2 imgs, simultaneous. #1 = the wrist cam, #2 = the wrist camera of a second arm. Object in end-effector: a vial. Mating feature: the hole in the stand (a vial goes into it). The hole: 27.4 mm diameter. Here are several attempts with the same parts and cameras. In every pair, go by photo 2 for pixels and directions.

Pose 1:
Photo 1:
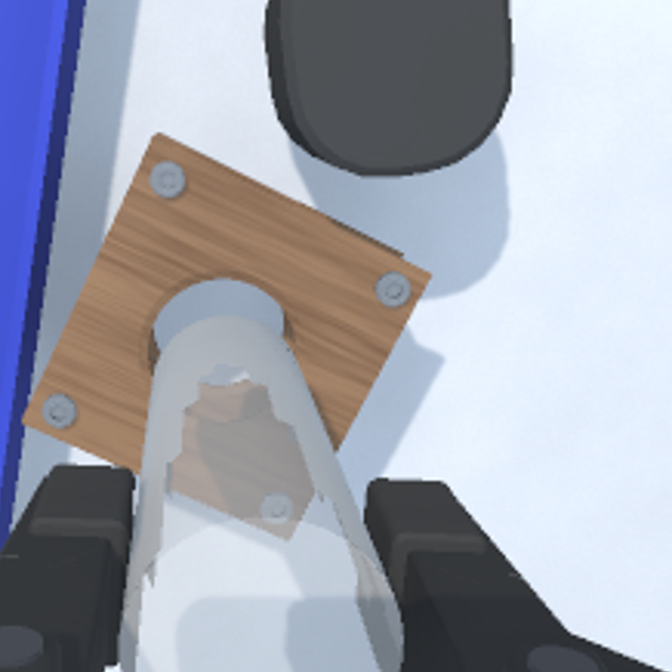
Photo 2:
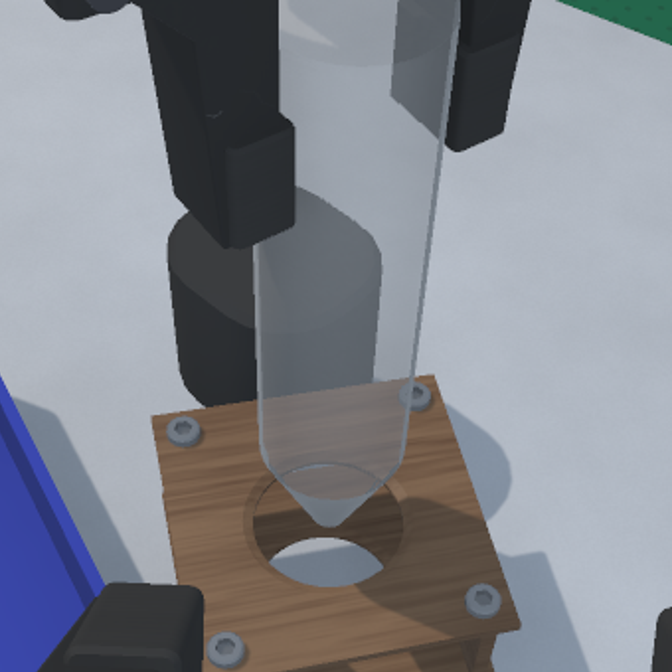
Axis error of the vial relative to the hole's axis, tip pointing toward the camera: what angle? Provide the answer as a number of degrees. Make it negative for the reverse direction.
0
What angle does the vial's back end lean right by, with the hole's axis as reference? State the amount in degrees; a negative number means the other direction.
0
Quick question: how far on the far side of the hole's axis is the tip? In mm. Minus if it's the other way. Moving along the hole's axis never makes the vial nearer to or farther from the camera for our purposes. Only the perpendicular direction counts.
0
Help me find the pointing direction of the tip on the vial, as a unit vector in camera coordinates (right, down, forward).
[-0.07, 0.59, 0.80]
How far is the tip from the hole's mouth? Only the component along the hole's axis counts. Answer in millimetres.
2 mm

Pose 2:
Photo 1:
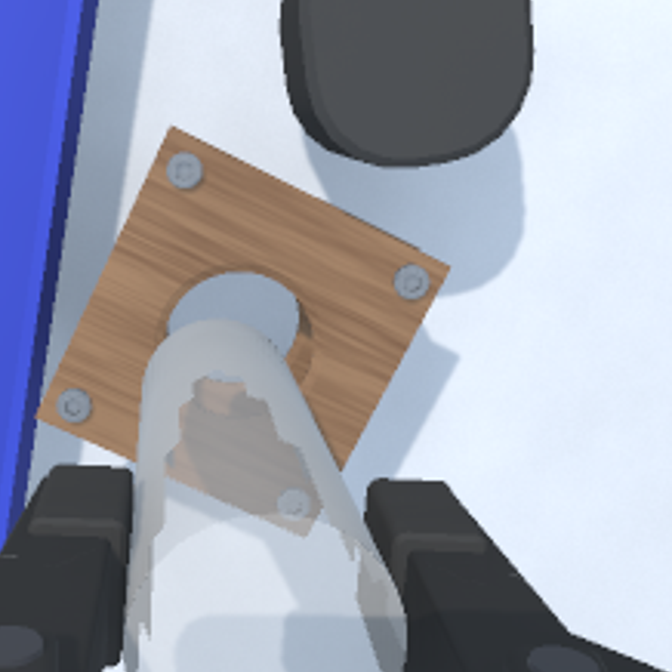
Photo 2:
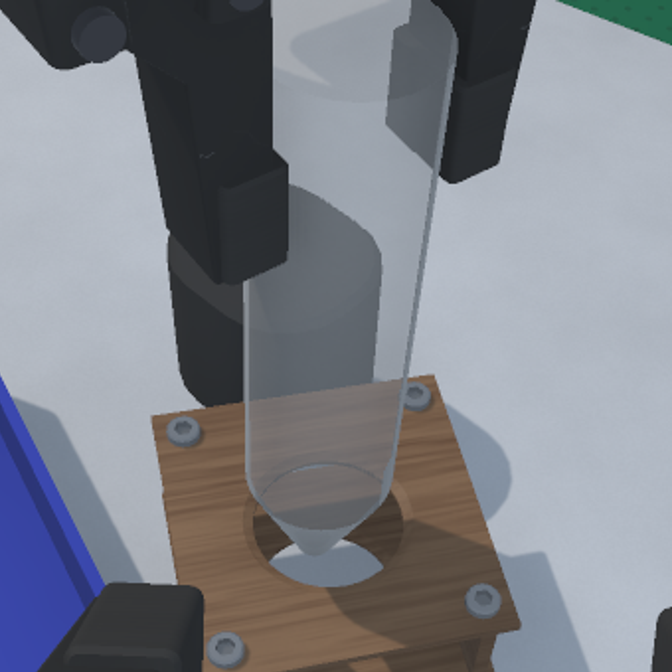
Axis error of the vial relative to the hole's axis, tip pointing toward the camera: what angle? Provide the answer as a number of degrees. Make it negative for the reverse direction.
1
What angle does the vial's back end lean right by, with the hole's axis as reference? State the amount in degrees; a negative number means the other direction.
1
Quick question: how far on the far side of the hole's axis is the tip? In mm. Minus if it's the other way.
-5
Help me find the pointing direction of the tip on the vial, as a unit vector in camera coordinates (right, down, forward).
[-0.09, 0.60, 0.80]
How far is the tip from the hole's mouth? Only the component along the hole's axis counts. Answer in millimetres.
0 mm

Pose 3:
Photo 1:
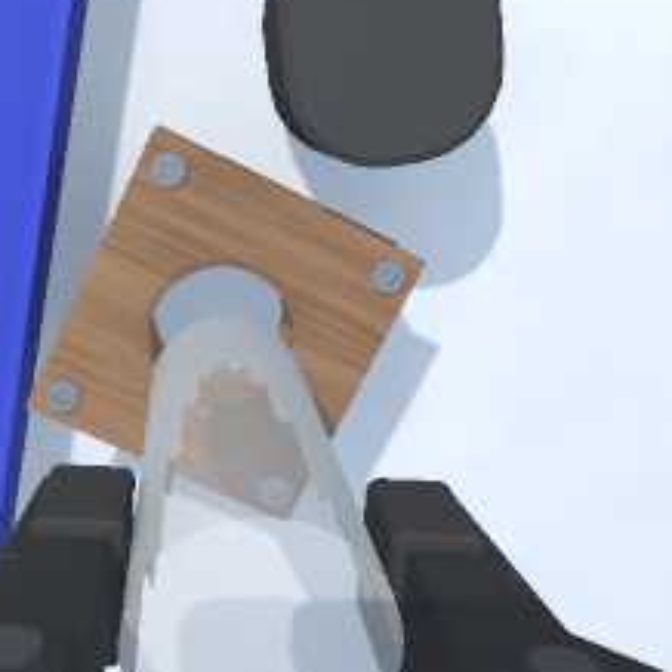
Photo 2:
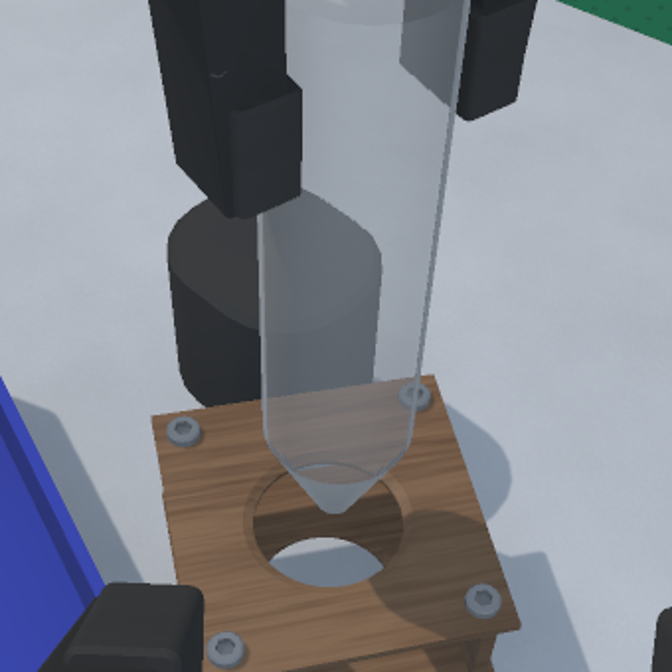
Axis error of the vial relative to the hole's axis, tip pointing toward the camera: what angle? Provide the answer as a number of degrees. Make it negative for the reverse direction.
0
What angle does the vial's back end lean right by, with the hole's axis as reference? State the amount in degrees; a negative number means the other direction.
0
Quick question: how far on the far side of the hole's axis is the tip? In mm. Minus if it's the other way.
-1
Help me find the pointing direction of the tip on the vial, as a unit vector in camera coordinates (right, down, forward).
[-0.07, 0.59, 0.80]
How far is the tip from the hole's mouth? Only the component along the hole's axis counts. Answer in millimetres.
8 mm

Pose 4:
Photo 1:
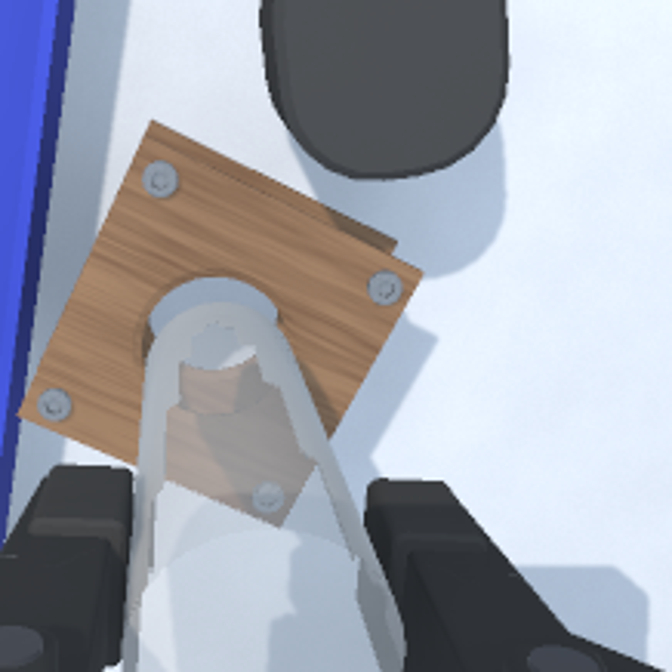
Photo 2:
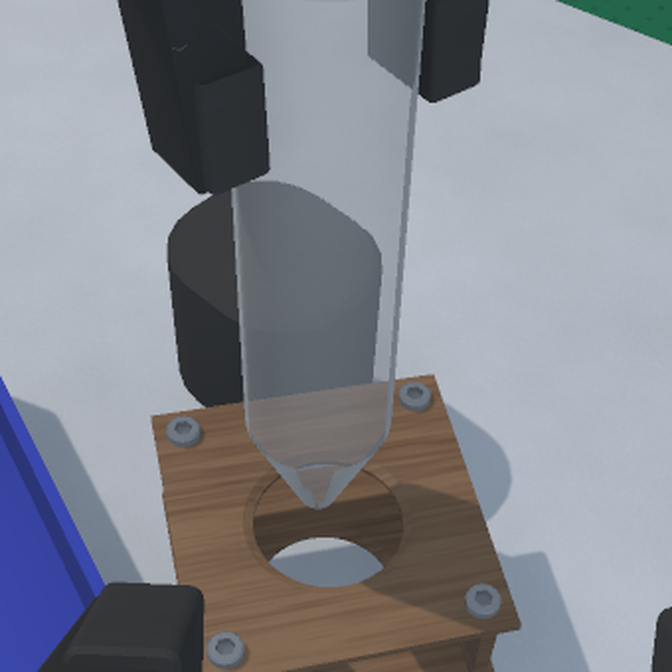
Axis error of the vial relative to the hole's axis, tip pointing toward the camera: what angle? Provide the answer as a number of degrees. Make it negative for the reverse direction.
3
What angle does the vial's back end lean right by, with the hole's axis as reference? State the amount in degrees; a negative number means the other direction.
-1
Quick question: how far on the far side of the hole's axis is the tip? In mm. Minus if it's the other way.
2
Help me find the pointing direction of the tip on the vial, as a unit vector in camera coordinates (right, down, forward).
[-0.06, 0.63, 0.77]
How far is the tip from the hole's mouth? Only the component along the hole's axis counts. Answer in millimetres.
4 mm

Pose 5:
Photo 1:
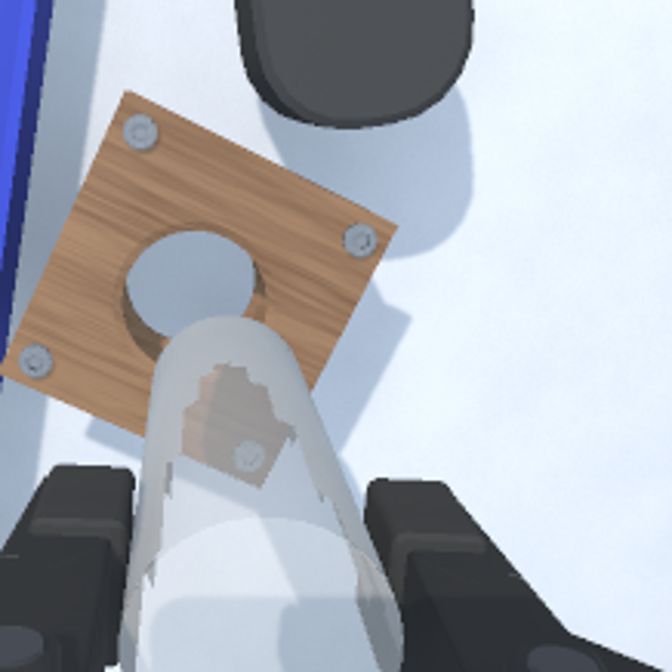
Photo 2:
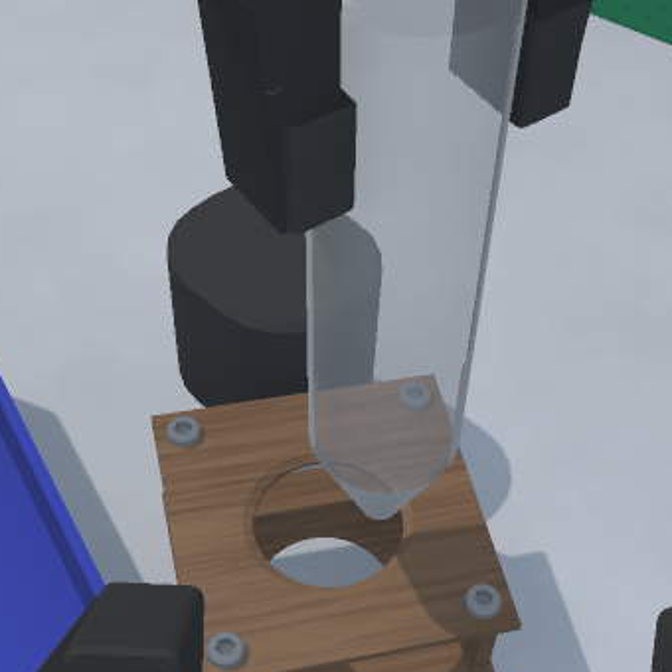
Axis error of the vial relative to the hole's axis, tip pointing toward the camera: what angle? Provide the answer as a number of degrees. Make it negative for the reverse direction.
-1
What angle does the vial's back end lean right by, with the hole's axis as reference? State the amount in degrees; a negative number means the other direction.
-1
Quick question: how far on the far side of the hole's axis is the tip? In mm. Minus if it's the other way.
-3
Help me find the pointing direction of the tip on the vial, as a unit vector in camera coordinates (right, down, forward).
[-0.05, 0.58, 0.81]
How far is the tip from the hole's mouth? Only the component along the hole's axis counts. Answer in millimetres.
9 mm
